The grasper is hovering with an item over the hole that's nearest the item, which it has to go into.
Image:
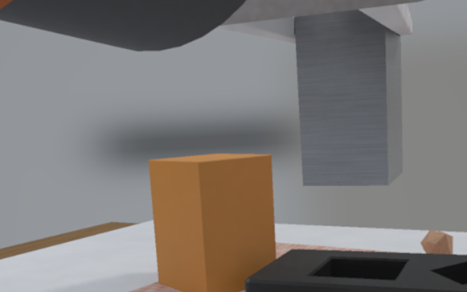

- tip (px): (354, 178)
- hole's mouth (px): (360, 267)
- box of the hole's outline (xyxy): [309, 256, 407, 279]
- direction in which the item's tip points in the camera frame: [0.07, 0.97, 0.23]
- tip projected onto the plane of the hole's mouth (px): (356, 266)
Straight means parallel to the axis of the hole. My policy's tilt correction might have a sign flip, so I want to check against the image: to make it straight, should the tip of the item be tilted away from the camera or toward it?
The tip should be tilted toward the camera.
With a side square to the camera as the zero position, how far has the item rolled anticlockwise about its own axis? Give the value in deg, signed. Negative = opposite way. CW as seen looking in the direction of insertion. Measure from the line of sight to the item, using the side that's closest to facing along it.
-13
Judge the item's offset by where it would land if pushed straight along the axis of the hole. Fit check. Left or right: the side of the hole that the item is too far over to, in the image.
Left
